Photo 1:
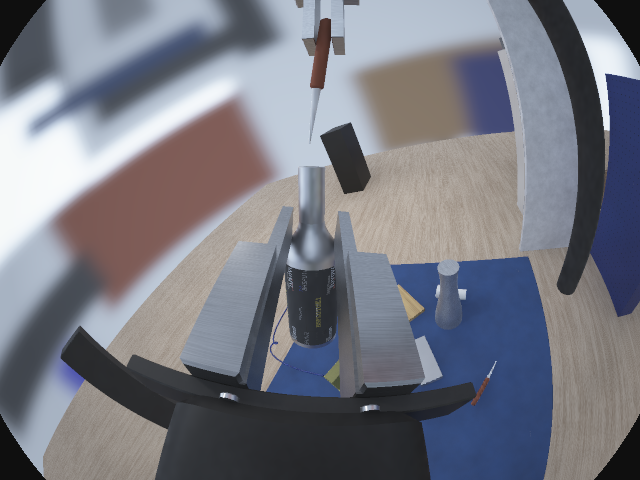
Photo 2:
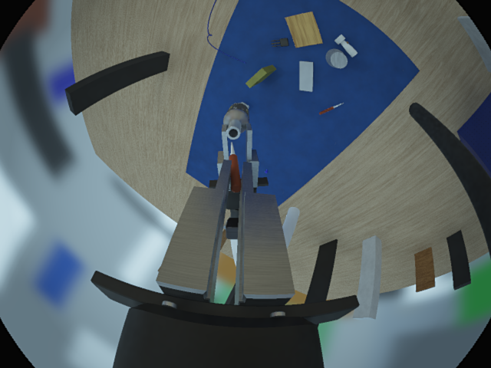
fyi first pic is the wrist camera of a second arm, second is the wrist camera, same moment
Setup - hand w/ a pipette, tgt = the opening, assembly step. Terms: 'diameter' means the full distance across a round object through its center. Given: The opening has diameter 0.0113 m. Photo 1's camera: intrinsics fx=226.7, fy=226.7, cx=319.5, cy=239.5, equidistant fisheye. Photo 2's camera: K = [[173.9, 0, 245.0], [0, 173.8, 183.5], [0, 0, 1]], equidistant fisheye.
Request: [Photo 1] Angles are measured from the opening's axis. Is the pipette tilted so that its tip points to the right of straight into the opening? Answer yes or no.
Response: no

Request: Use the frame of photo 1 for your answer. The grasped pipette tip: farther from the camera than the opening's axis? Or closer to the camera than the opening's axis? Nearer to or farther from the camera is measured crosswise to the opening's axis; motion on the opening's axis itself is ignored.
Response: Closer

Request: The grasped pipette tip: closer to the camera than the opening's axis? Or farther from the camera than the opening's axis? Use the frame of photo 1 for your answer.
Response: Closer

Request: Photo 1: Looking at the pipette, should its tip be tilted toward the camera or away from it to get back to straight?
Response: toward

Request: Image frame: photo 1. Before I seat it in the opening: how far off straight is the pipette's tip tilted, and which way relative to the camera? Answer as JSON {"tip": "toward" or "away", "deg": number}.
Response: {"tip": "away", "deg": 5}

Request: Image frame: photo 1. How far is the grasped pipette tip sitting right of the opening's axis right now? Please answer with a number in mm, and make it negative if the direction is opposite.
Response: -1.5
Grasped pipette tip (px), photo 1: (309, 144)
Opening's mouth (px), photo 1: (311, 166)
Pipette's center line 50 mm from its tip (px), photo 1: (319, 65)
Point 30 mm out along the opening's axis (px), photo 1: (311, 119)
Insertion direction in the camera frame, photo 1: [-0.01, 0.94, 0.35]
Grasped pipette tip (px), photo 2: (231, 142)
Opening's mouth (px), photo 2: (233, 133)
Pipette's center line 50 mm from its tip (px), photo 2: (234, 165)
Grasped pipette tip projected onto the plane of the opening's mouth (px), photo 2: (232, 138)
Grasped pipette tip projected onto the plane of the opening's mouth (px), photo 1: (309, 166)
